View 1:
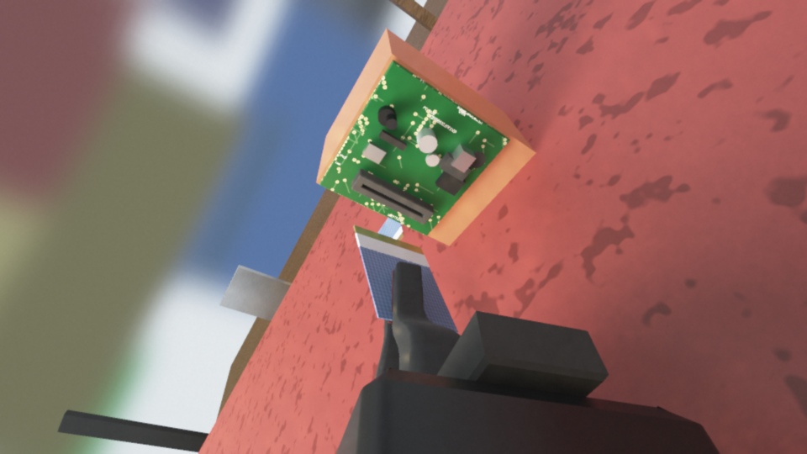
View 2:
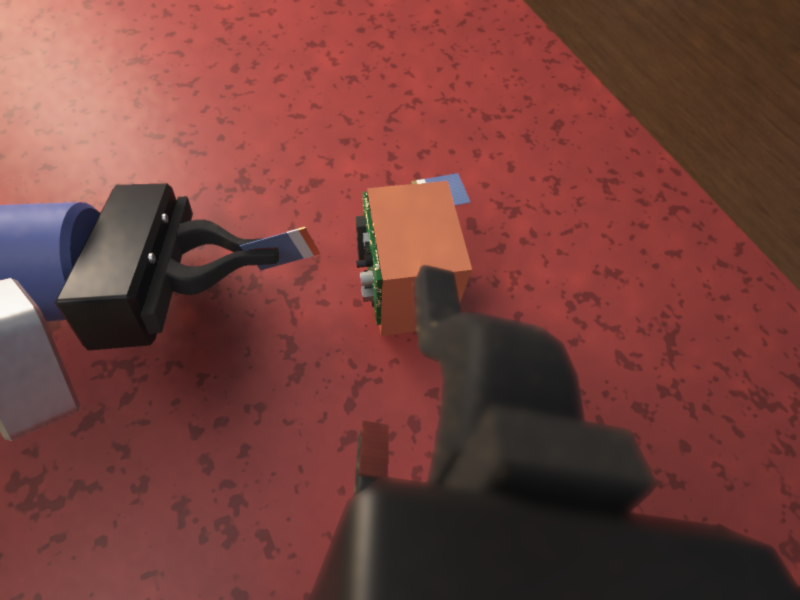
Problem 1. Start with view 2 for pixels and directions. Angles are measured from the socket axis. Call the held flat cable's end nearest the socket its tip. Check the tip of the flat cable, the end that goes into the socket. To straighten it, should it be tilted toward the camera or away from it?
Away from it
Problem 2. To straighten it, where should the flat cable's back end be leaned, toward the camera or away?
It should be leaned toward the camera.
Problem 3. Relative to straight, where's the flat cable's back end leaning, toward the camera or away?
It's leaning away from the camera.
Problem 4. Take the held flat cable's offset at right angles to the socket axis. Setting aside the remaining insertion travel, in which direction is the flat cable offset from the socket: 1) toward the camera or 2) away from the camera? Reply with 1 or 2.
1
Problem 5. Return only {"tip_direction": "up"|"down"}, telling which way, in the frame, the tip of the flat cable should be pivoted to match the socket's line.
{"tip_direction": "down"}
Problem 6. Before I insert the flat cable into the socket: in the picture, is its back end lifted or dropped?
Dropped
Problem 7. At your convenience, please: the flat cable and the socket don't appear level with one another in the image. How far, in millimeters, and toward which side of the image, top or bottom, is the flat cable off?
Toward the top, 2.1 mm
